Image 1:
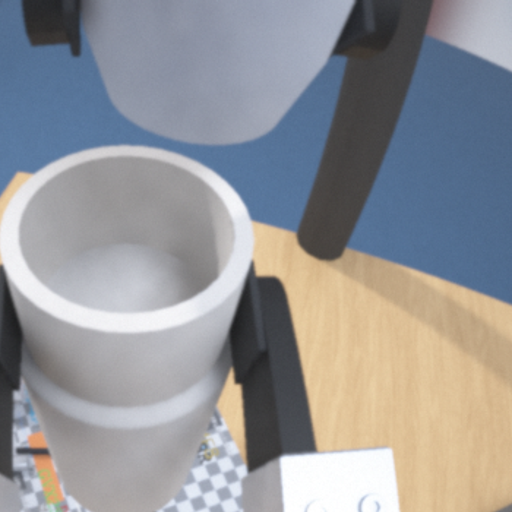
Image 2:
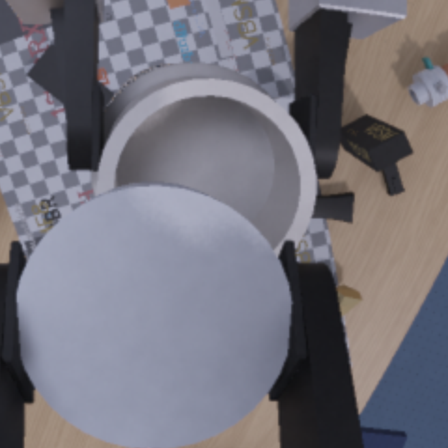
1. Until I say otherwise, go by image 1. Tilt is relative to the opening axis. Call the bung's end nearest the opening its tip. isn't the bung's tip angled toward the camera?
no
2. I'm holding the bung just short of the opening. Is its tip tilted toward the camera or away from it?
Away from the camera.
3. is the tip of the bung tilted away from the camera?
yes
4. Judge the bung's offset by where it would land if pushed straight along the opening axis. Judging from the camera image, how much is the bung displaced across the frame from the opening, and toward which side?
8.4 mm toward the right
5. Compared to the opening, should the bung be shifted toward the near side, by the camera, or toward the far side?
Toward the near side, 11.4 mm.
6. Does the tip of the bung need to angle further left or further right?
Further right
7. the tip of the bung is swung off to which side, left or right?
left
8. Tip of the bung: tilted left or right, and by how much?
Left by 2°
